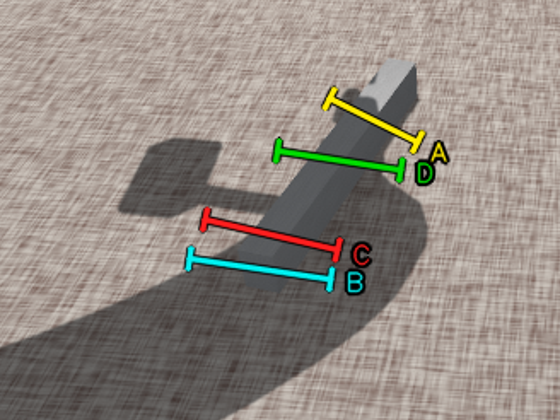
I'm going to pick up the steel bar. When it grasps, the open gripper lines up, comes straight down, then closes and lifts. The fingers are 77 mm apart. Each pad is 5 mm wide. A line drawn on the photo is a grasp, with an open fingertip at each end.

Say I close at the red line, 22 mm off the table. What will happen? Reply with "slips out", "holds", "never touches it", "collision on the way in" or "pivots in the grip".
pivots in the grip
